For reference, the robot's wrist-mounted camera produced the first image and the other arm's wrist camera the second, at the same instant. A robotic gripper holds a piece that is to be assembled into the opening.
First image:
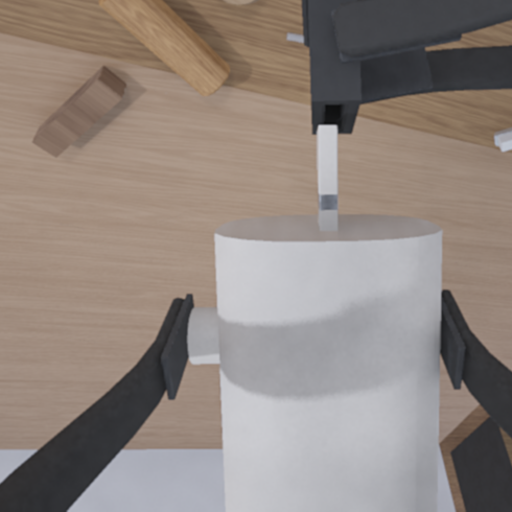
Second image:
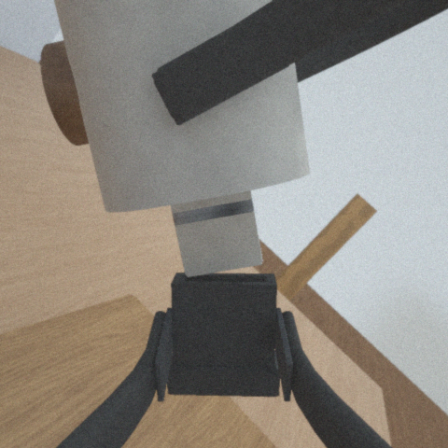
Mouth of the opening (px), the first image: (333, 119)
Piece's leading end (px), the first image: (326, 128)
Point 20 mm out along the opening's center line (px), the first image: (336, 205)
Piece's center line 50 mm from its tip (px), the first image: (328, 336)
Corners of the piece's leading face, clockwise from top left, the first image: (318, 125), (336, 125), (332, 131), (317, 131)
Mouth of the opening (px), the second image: (224, 278)
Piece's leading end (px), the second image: (224, 269)
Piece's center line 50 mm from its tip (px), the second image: (188, 81)
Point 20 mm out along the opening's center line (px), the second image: (224, 205)
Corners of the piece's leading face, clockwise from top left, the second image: (189, 273), (260, 261), (261, 264), (187, 277)
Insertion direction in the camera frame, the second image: [0.00, 0.97, 0.24]
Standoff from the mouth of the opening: 0.21 cm
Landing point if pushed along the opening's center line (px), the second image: (224, 276)
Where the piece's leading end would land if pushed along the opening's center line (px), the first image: (325, 119)
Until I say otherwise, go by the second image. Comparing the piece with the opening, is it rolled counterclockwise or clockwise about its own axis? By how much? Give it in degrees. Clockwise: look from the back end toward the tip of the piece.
Clockwise, 1 degree
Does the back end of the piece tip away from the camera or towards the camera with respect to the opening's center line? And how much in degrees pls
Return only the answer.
Away, 1 degree
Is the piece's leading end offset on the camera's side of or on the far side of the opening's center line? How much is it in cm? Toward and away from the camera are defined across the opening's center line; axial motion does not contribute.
Far side, 0.18 cm
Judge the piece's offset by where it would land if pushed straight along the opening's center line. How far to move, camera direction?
1.8 mm toward the camera.
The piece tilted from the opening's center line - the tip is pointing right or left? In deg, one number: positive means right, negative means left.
11
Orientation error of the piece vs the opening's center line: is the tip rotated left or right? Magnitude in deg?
Right, 11 degrees
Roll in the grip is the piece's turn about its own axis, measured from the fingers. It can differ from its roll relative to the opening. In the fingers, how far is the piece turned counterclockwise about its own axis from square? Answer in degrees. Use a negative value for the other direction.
0
